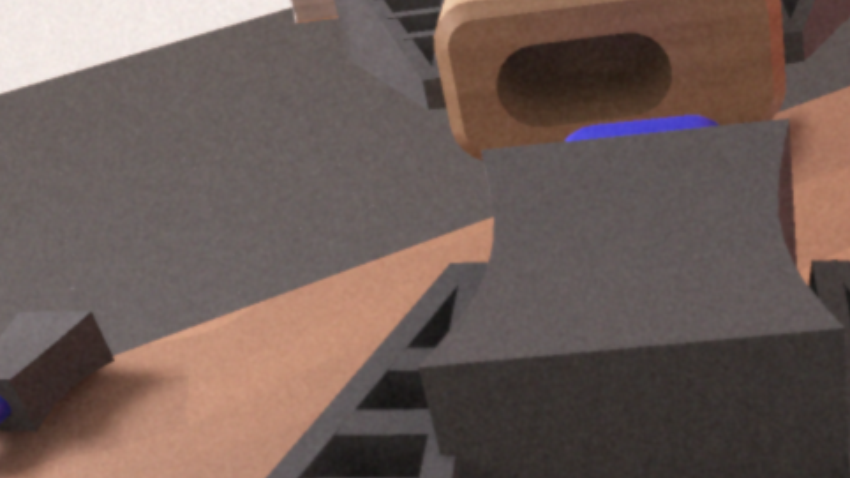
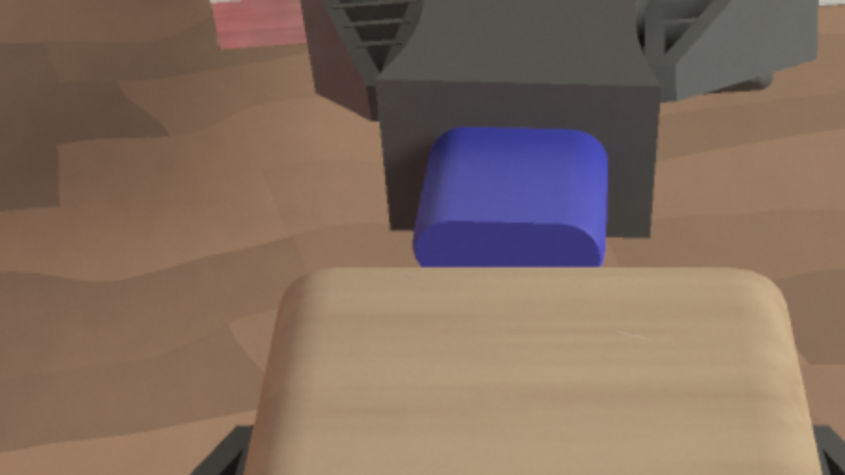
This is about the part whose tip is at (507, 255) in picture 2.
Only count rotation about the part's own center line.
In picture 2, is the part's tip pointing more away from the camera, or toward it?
toward

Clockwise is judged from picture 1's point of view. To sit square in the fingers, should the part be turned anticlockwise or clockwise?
clockwise

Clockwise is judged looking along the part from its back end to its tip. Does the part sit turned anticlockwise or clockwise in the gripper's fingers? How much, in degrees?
anticlockwise, 5.9°

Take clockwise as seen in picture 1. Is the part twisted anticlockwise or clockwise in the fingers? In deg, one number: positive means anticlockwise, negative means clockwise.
5.9

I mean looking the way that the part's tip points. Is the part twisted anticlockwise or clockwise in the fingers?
anticlockwise
